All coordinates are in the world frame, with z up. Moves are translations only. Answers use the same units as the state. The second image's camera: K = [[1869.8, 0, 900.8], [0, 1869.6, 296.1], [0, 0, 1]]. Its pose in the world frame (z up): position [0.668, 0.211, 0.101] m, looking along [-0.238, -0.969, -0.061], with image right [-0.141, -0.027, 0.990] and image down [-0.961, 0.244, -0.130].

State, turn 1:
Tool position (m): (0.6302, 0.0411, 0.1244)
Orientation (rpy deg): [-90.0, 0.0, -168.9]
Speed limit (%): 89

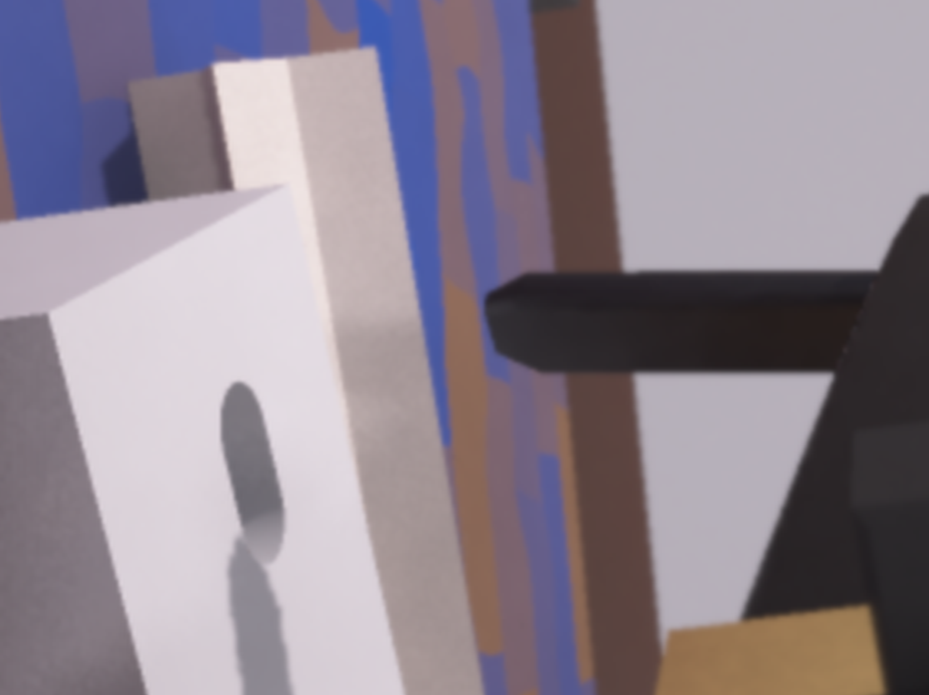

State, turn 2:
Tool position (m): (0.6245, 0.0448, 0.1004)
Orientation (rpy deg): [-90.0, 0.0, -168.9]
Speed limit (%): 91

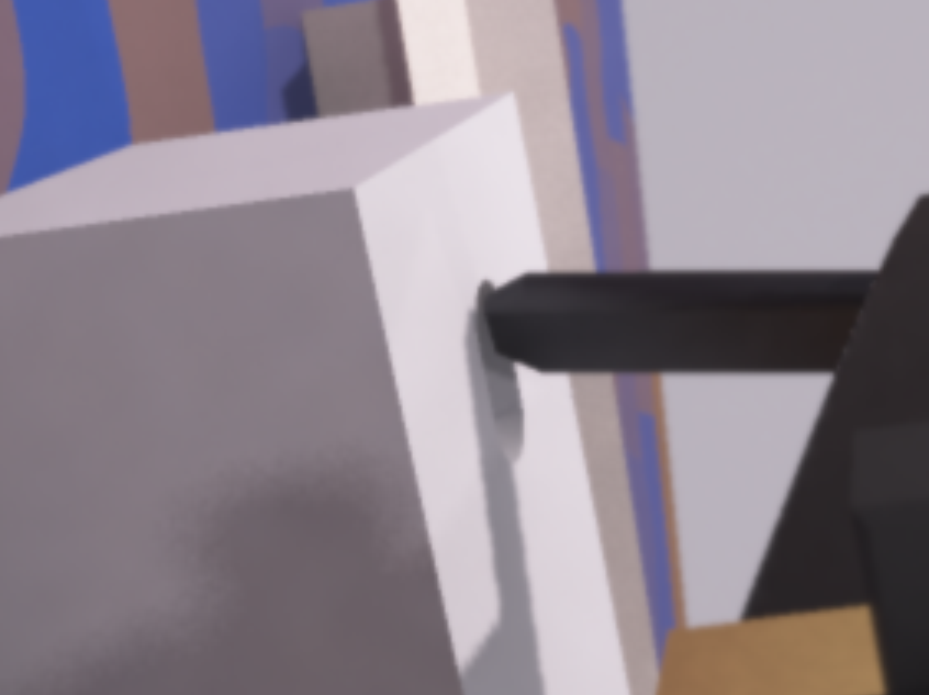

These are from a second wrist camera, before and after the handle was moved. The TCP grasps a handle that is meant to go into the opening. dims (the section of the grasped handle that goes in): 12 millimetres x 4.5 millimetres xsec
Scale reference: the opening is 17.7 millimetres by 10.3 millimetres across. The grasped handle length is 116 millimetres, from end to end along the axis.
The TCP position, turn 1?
(0.6302, 0.0411, 0.1244)
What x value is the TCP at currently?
0.6245 m
